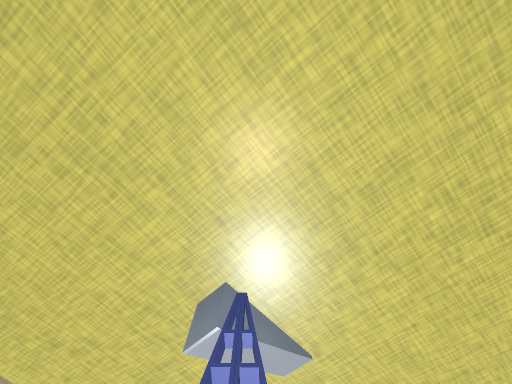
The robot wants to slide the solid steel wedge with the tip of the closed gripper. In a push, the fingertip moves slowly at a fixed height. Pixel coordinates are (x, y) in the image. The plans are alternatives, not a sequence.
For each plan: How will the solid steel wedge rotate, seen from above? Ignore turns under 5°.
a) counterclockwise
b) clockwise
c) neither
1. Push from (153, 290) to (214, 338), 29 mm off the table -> c
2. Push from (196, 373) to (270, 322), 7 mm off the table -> a
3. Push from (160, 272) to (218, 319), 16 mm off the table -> c
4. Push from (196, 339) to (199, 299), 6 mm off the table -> b
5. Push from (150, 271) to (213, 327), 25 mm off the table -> c
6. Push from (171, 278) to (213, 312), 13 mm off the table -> c
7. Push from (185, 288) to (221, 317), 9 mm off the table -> c
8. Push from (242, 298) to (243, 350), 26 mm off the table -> a
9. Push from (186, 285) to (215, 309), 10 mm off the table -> c
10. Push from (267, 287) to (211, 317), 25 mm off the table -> a
